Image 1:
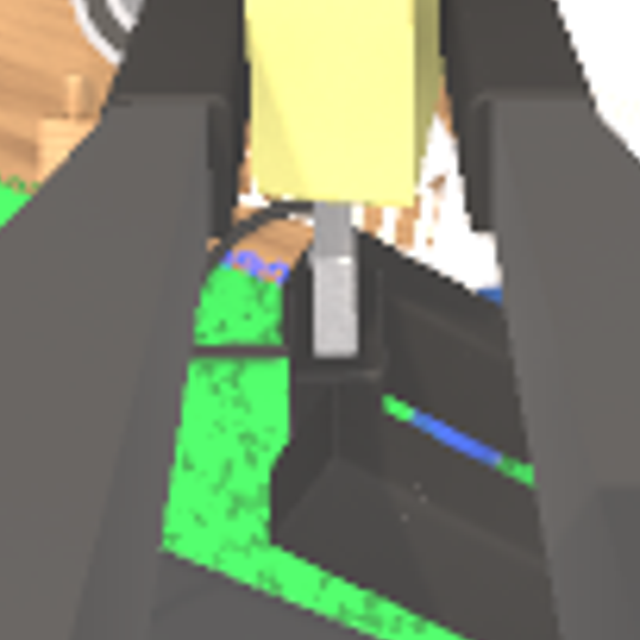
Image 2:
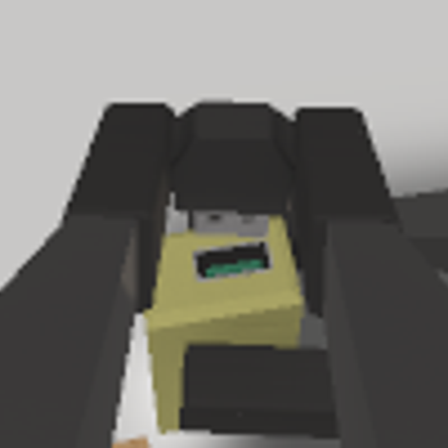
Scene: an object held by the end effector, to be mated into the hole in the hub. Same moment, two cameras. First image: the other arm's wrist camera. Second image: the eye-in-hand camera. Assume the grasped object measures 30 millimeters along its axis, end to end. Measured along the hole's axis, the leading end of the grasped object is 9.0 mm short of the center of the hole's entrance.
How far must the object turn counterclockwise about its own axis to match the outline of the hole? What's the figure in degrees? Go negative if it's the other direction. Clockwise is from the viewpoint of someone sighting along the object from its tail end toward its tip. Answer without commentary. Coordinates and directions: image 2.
11.3
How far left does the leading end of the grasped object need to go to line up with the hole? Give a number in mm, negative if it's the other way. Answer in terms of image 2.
0
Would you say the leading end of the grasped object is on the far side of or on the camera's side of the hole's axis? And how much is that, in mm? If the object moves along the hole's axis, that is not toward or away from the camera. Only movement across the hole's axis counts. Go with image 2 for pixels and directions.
2 mm to the far side
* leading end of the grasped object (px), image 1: x=333, y=224
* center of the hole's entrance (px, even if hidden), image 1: x=347, y=154
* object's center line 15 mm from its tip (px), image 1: x=336, y=339
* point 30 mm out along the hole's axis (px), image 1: x=353, y=386
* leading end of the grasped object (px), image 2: x=231, y=224
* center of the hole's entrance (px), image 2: x=232, y=260
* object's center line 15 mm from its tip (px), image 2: x=232, y=175
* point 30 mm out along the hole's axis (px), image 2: x=235, y=163
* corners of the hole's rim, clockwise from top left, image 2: x=194, y=253, x=265, y=242, x=270, y=267, x=199, y=279
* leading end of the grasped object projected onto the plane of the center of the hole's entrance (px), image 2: x=230, y=250
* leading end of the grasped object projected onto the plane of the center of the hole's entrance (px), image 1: x=330, y=152
